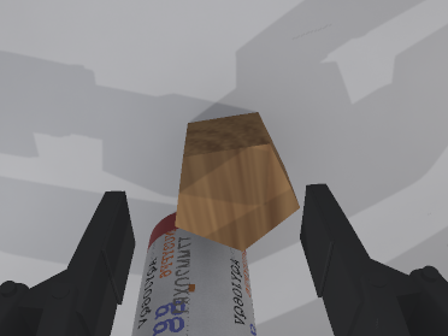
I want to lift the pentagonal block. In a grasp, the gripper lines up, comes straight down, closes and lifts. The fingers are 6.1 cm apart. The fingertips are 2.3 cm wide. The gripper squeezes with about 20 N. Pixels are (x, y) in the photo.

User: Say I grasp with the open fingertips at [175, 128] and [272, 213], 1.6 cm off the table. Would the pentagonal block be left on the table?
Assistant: No.
